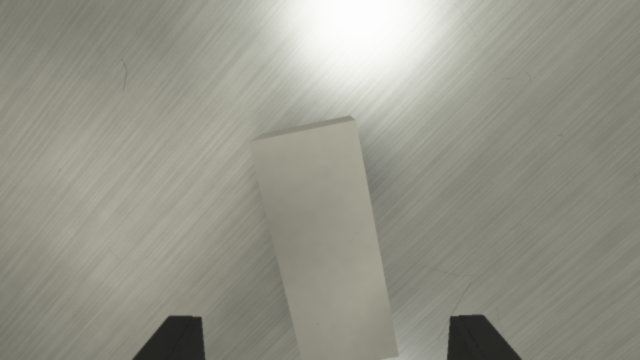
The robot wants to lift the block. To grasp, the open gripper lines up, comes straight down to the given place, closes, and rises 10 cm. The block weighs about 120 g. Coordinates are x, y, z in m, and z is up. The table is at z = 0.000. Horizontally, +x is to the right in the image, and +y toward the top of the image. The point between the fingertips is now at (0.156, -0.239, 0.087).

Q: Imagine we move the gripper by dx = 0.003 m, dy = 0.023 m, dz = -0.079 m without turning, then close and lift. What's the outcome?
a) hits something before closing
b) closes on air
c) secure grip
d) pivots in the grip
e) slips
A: c

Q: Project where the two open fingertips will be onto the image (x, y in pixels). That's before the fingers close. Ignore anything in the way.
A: (261, 188) and (400, 187)

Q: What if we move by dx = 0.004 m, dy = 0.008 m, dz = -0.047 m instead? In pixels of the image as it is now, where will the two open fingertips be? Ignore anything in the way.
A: (252, 249) and (418, 248)

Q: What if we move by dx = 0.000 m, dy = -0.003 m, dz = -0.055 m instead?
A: (247, 266) and (402, 265)

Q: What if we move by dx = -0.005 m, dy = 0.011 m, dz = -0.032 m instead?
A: (217, 257) and (402, 256)

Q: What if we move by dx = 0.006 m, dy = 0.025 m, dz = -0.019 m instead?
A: (242, 233) and (454, 231)
